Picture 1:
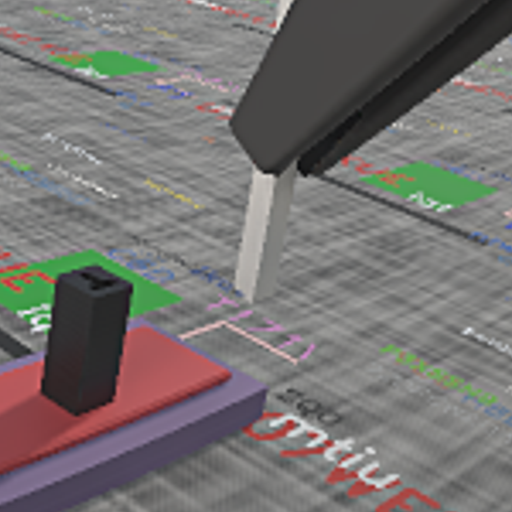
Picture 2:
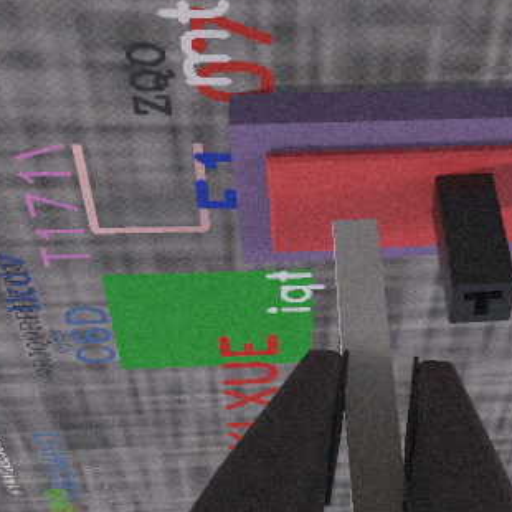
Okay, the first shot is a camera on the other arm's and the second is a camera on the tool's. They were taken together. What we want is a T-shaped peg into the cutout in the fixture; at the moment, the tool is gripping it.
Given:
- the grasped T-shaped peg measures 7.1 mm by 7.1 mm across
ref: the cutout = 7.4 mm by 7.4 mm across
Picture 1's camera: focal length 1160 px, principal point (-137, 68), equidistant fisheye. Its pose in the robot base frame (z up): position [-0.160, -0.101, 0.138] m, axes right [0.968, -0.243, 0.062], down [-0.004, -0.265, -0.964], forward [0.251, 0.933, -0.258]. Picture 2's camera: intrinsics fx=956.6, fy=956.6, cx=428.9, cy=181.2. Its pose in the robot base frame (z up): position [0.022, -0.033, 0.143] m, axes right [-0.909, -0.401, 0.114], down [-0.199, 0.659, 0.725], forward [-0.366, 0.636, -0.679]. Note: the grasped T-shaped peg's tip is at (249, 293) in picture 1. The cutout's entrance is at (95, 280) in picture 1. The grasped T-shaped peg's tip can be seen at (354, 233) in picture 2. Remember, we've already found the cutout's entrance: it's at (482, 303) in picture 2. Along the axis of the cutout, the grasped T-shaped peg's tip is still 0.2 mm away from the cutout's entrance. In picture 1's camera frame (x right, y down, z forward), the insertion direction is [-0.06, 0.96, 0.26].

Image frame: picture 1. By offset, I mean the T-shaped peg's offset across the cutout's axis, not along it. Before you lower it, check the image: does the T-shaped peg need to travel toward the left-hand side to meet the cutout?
Yes

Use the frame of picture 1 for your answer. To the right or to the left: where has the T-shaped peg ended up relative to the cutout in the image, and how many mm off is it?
To the right, 32 mm

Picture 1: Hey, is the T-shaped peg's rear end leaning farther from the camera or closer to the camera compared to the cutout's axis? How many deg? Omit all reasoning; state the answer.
0.2° closer

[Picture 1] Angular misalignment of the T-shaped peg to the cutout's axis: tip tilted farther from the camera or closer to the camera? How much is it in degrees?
0.2° farther
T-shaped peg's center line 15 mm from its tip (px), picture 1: (262, 226)
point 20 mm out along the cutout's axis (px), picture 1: (108, 189)
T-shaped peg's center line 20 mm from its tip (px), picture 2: (362, 333)
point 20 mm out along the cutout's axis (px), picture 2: (499, 397)
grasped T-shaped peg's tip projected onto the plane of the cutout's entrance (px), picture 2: (354, 232)
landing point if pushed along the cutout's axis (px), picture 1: (249, 293)
